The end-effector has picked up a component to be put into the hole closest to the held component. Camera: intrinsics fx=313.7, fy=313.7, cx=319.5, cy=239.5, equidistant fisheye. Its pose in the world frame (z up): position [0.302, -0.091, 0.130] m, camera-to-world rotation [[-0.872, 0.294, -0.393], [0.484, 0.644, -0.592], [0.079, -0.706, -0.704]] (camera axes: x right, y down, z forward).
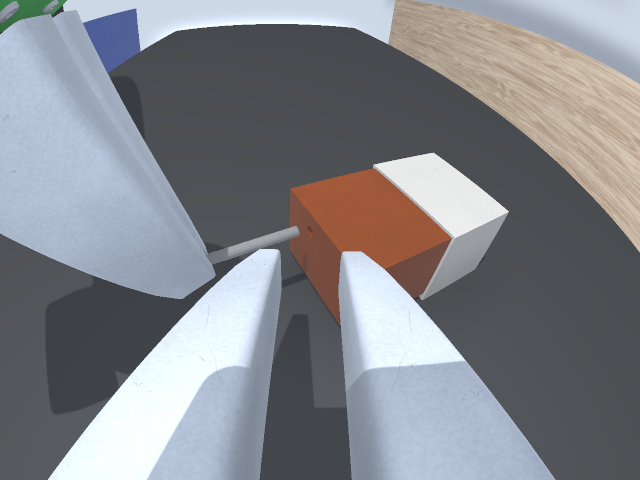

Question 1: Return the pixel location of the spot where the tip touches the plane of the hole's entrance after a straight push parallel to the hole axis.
(310, 226)
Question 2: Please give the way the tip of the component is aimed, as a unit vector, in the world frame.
[-1.00, 0.00, 0.00]
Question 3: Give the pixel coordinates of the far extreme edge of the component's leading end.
(295, 231)
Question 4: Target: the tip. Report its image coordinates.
(297, 231)
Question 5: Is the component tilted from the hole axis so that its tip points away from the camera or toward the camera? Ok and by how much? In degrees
0 deg
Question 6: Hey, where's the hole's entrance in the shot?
(310, 231)
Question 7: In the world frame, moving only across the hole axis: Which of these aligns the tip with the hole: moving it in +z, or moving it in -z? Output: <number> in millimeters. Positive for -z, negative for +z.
2.5
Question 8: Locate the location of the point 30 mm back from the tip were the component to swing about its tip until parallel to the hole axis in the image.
(229, 252)
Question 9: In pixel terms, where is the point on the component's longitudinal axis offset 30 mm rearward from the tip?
(229, 252)
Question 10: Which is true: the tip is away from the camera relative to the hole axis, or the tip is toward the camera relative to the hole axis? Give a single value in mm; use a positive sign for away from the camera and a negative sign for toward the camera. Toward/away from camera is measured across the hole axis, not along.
-1.7
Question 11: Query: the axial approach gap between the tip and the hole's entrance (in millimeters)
6.3 mm
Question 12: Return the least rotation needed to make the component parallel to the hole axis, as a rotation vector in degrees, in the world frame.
[0, 0, 0]
